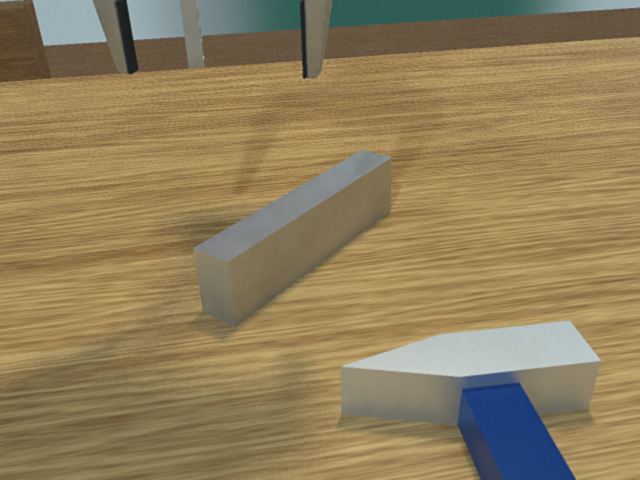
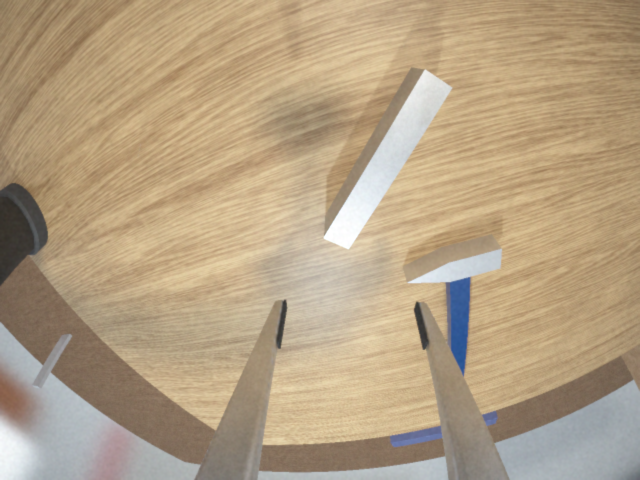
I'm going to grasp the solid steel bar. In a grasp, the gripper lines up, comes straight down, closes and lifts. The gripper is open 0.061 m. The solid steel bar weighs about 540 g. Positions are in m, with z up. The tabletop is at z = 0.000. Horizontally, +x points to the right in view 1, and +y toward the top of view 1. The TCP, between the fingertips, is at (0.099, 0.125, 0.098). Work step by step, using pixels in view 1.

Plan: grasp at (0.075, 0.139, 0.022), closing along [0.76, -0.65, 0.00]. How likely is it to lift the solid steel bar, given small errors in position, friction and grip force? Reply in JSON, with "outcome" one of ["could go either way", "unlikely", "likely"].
Open fingertips: (141, 223) and (232, 269)
Their height above the table: 0.022 m
Way in: a finger hits the solid steel bar at (236, 248).
Answer: {"outcome": "unlikely"}
